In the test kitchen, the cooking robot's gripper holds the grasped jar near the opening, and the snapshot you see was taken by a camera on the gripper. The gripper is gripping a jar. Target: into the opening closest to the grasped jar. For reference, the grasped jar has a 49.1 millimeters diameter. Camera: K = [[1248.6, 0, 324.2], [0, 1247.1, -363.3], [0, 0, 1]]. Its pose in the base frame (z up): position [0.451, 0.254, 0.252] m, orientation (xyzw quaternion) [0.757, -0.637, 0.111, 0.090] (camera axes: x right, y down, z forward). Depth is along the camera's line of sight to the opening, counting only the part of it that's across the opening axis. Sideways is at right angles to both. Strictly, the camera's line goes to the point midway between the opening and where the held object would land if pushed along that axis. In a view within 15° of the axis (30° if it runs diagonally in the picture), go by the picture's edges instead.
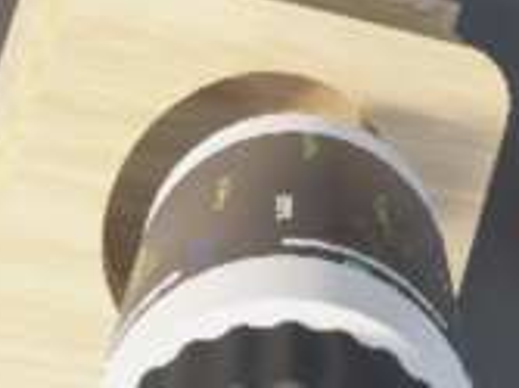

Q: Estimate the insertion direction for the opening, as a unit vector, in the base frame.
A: [0.00, 0.00, -1.00]
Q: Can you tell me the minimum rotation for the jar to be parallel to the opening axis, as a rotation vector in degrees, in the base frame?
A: [16, 3, 0]
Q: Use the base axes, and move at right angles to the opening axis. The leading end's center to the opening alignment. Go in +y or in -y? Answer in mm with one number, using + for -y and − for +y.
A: -5.1
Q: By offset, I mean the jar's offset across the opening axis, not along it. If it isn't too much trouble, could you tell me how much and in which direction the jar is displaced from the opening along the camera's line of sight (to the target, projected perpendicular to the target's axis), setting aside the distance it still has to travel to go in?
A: 4.6 mm away from the camera
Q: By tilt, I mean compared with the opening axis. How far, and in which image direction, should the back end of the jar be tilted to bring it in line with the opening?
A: 15° to the right
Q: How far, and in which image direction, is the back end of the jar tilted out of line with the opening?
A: 15° to the left
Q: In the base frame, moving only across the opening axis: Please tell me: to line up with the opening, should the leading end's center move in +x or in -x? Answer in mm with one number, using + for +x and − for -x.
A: 1.9
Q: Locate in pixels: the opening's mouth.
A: x=254, y=223
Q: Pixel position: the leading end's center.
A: x=293, y=259
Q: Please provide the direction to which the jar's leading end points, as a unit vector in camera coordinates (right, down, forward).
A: [0.00, 0.00, 1.00]
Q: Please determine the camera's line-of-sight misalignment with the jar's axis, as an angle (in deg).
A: 27
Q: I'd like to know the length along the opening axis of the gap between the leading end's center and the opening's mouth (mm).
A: 8.1
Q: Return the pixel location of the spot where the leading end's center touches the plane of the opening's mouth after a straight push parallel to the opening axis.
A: x=281, y=236
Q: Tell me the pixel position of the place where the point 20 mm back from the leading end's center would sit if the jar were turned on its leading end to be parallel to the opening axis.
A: x=329, y=323
